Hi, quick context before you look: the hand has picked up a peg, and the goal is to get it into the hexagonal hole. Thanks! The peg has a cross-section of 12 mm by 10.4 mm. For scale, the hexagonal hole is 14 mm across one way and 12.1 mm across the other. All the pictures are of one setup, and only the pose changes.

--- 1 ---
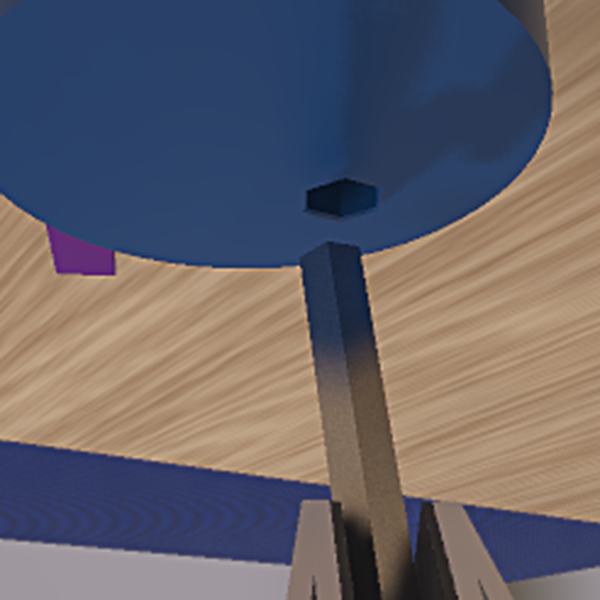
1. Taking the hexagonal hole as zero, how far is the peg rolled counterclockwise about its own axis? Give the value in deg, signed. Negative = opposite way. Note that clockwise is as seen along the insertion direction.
8
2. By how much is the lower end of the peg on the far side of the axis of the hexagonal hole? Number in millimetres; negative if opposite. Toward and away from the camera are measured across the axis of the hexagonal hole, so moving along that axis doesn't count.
3.9
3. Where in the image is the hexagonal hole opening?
[342, 200]
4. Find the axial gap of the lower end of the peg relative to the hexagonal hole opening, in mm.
9.1 mm

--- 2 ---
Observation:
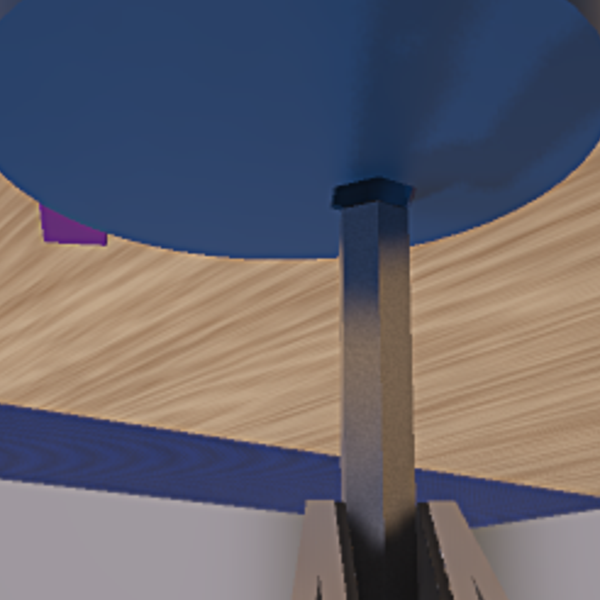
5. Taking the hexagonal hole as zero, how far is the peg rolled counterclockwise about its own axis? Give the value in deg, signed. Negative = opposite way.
0
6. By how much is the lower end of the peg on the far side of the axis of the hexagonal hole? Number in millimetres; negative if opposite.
0.0
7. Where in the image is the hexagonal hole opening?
[372, 198]
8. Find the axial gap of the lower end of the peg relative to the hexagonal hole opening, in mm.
2.7 mm
